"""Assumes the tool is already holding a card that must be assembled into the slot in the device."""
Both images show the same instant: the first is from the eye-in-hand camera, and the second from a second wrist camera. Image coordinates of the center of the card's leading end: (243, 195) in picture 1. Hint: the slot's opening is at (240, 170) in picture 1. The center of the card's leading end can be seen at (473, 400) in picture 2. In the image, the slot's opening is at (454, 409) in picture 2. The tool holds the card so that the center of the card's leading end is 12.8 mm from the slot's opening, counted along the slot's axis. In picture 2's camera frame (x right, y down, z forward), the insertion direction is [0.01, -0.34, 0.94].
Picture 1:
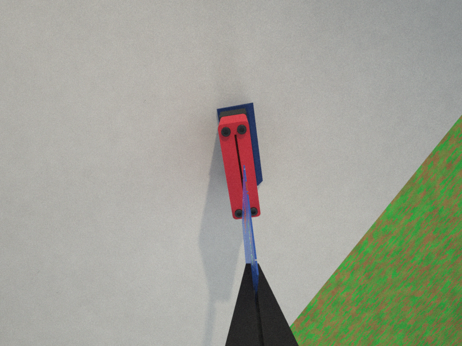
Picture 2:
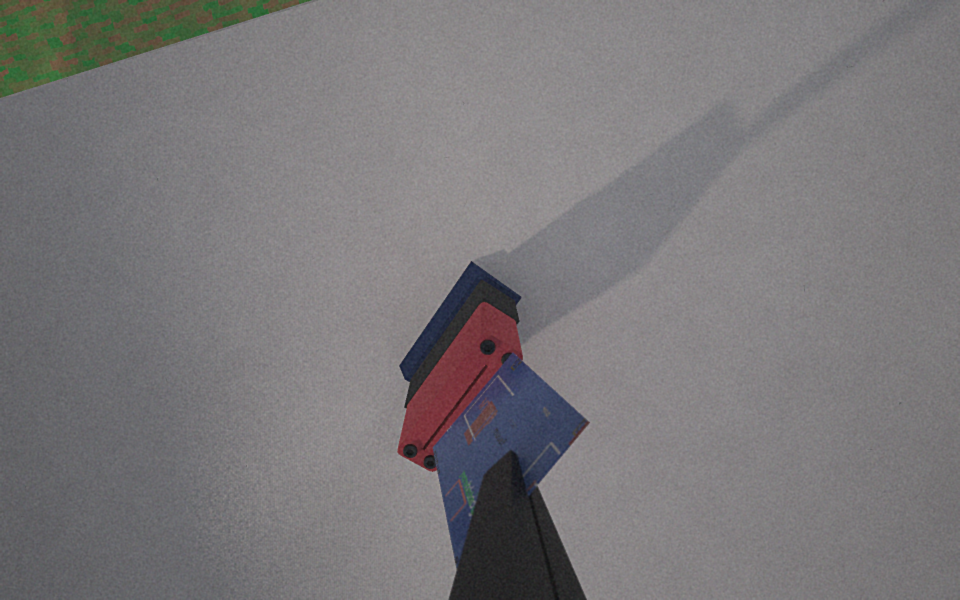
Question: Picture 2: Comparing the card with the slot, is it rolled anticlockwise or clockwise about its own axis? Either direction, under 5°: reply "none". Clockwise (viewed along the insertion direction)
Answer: Clockwise
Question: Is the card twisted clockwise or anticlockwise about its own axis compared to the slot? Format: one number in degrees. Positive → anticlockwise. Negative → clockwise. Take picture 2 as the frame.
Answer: -8
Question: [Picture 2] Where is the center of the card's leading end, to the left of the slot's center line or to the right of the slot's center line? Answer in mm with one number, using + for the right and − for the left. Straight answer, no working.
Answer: 8.6
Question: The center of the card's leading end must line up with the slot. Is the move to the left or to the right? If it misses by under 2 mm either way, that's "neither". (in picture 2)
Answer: Left
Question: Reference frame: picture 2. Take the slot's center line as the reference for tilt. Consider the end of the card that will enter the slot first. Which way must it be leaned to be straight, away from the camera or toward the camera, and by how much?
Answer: Toward the camera, 14°
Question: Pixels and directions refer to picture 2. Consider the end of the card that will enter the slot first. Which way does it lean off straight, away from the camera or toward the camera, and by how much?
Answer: Away from the camera, 14°
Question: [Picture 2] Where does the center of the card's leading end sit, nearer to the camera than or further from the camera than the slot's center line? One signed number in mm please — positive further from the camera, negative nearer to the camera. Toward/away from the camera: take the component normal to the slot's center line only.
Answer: -12.9
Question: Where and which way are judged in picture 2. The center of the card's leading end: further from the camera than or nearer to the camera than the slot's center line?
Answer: Nearer
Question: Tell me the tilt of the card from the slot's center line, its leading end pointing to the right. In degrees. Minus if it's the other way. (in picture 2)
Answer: -9
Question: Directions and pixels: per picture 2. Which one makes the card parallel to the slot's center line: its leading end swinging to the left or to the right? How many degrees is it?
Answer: 9° right
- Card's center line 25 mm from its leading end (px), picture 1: (245, 219)
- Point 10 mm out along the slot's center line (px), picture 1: (240, 174)
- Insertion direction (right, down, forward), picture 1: [0.01, -0.34, 0.94]
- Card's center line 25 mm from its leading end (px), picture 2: (483, 420)
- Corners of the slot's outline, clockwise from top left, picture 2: (484, 366), (487, 368), (425, 449), (422, 448)
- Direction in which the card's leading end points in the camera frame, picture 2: [-0.15, -0.11, 0.98]
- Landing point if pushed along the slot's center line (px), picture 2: (473, 385)
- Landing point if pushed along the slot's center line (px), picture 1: (242, 189)
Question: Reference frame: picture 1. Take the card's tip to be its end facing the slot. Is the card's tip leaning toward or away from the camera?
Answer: It's leaning toward the camera.
